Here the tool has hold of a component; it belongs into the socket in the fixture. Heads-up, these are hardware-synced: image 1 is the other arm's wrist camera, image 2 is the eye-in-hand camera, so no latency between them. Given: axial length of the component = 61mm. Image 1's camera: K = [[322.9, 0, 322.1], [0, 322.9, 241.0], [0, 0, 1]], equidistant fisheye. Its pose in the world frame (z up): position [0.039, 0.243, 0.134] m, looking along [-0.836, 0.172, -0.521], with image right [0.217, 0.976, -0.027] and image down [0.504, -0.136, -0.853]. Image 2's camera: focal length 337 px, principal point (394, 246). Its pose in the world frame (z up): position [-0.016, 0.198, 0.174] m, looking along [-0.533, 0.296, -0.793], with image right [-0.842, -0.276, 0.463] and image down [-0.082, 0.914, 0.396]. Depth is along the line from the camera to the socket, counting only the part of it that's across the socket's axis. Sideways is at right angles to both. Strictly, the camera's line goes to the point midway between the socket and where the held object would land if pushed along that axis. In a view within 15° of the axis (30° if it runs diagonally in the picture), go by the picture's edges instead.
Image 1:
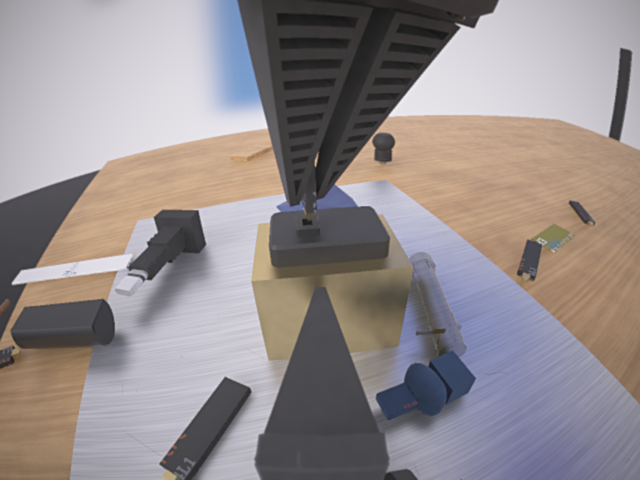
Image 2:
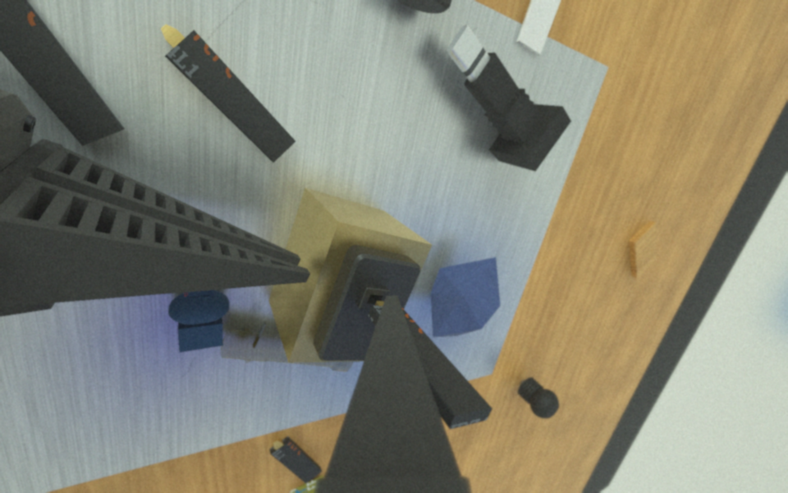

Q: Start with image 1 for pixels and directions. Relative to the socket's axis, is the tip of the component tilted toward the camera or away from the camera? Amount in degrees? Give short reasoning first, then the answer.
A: Tip at (309, 219)
10 mm back along its center line: (308, 198)
If it were straight, that would be at (308, 198)
The difference has a component of 0.0 px away from the camera
At about 0.93 px/mm, that's 0.0 / 0.93 = 0.0 mm
Its back end leans asin(0.0 / 10) = 0° that way
Answer: 0°
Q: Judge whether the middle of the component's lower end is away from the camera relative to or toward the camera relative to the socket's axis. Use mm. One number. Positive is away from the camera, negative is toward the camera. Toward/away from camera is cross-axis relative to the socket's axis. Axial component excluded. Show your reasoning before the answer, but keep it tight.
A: Image 1: tip at (309, 219), socket at (307, 221)
Image 2: tip at (378, 302), socket at (375, 299)
Let g be the gap along the axis, d the offset away from image 1's camera, and s the offset to the right in image 1
s ≈ 1.0 mm
In image 1 it looks 1.2 mm out along the axis: 0.88 g + 0.47 d = 1.2
In image 2 it looks 0.4 mm across the axis (right is positive): 0.55 d - 0.83 s = 0.4
Solving: g = 0.2 mm, d = 2.2 mm
Answer: 2.2
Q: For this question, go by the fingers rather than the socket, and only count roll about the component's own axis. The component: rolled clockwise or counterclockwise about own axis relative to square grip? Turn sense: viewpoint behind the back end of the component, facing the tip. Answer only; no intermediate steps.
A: Clockwise
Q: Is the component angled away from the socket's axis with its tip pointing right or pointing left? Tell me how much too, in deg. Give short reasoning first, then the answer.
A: Tip at (309, 219)
10 mm back along its center line: (308, 198)
If it were straight, that would be at (308, 198)
The difference has a component of 0.0 px right
At about 2.31 px/mm, that's 0.0 / 2.31 = 0.0 mm
Its back end leans asin(0.0 / 10) = 0° that way
Answer: 0°
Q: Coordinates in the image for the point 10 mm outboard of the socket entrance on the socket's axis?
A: (306, 201)
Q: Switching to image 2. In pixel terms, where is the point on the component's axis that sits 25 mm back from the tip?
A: (407, 338)
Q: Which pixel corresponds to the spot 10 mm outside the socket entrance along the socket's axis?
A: (385, 312)
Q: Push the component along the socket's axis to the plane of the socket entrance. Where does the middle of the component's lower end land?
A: (378, 302)
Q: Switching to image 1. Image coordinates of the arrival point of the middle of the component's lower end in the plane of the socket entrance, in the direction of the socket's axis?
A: (309, 219)
